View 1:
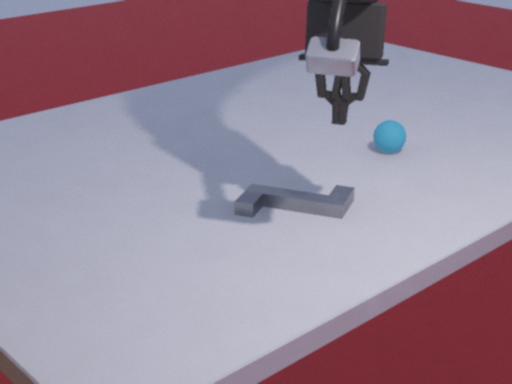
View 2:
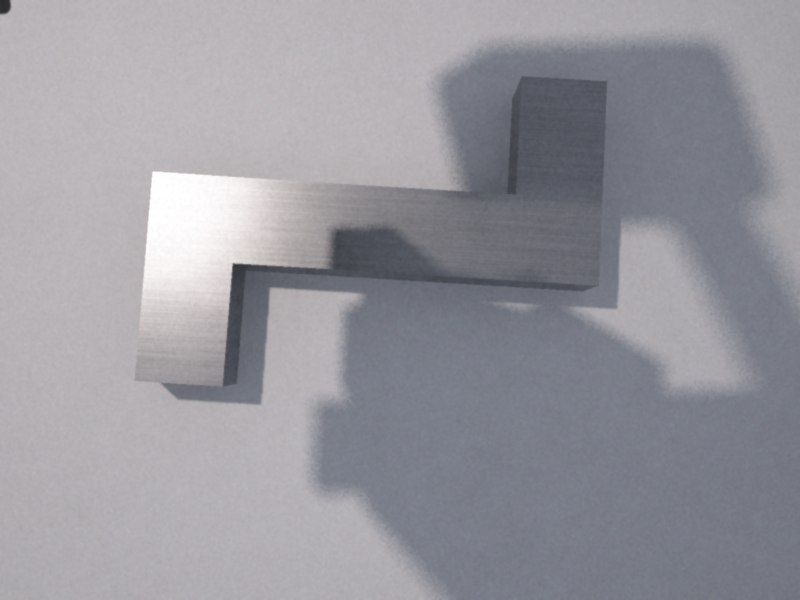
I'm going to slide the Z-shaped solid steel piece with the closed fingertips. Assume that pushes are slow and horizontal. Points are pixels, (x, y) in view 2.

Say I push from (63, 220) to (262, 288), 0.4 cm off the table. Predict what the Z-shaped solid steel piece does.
It slides, and turns counterclockwise by about 15° (seen from above).
